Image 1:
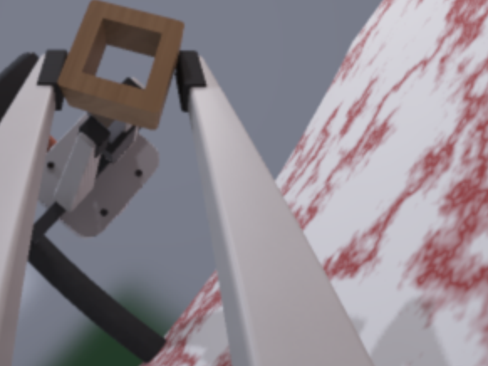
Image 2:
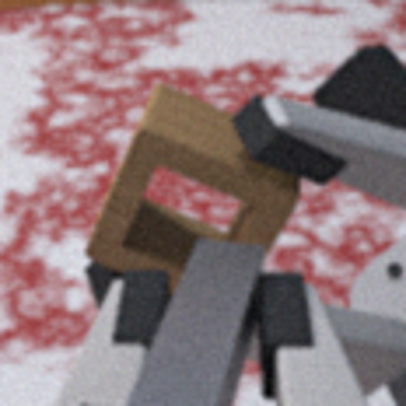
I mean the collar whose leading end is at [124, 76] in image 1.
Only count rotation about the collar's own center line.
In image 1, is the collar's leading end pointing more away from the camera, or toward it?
Away

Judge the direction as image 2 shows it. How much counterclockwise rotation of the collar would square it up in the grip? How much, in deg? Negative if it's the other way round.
-17
